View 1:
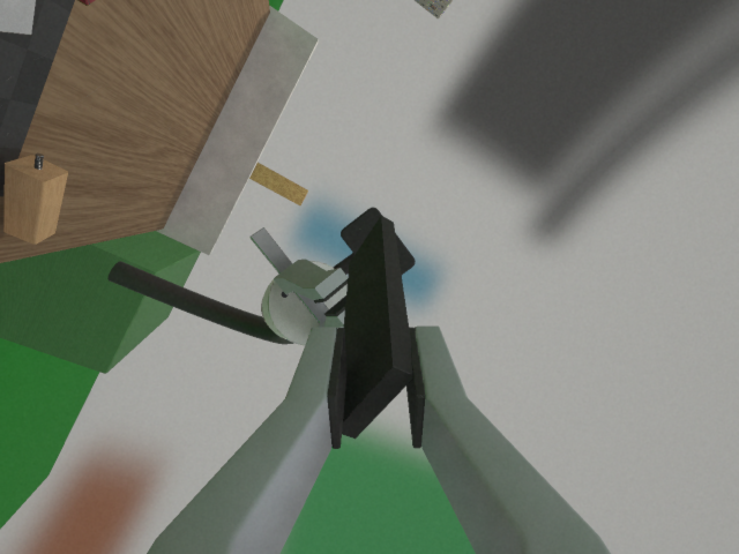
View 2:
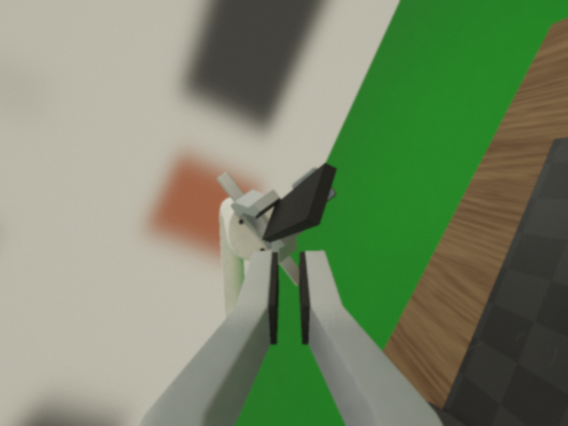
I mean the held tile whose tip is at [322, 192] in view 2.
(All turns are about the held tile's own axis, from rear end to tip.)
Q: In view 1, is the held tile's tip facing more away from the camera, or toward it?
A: Away
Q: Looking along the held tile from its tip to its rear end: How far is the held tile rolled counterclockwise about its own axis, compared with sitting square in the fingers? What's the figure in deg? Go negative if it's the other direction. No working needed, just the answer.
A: 32
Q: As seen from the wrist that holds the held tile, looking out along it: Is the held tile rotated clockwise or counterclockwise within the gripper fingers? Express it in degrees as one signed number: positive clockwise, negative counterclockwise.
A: 32
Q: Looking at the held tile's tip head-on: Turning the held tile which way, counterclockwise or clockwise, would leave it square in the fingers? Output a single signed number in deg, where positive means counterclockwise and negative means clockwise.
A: -32
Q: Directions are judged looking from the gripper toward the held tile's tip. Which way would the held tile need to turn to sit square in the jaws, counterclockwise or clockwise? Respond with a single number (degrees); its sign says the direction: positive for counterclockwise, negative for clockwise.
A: 32
